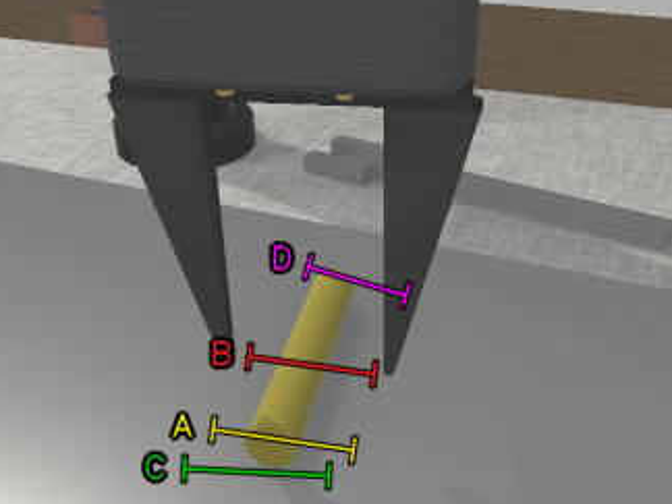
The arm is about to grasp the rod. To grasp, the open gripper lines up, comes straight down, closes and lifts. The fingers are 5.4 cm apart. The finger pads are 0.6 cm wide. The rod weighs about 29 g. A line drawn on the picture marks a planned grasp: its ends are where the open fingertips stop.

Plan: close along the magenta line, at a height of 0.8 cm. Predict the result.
The fingers miss it, and close on air.
